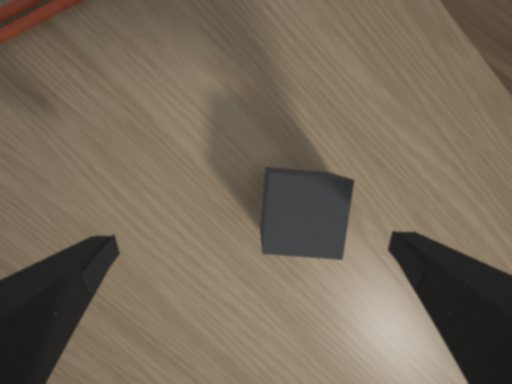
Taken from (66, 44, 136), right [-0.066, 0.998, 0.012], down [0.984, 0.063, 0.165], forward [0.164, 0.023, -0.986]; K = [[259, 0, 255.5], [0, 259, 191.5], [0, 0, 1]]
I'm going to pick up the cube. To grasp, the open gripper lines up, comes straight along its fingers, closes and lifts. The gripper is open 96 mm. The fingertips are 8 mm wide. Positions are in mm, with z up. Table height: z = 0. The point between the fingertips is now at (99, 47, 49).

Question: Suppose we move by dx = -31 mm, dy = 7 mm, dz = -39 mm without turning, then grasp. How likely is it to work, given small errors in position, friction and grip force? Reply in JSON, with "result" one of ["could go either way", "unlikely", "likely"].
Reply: {"result": "could go either way"}

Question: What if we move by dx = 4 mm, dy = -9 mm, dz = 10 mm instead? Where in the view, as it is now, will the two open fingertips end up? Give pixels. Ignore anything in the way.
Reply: (74, 265) and (376, 260)

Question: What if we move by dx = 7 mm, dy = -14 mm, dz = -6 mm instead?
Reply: (90, 252) and (343, 248)
